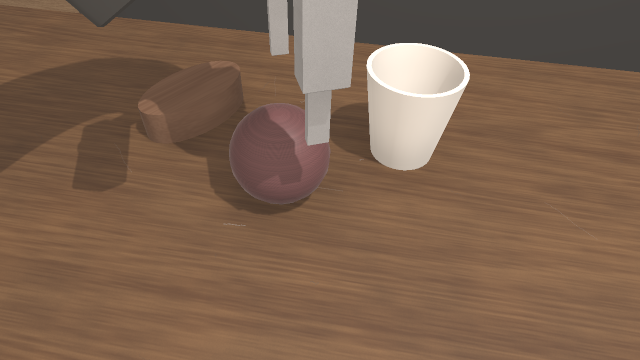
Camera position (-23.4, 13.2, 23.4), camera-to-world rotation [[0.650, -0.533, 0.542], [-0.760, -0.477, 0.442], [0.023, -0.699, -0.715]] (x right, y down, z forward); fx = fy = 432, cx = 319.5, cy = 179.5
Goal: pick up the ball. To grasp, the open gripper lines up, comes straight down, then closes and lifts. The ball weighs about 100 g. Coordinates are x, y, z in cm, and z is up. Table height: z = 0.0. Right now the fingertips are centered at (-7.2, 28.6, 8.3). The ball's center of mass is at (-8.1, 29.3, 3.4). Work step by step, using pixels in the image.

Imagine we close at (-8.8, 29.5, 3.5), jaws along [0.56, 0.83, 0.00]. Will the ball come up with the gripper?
Open fingertips: (259, 116) and (284, 204)
Their height above the table: 3.5 cm
Way in: clear.
The fingers overlap it by 3.4 cm from their tips.
Width at the pads: 6.8 cm
Once gripped, the pads press on it head-on.
Weight: about 100 g
Center of mass: (280, 154), 0.7 cm horizontally from the middle of where it's gripped
The pads can hold that.
Answer: Yes
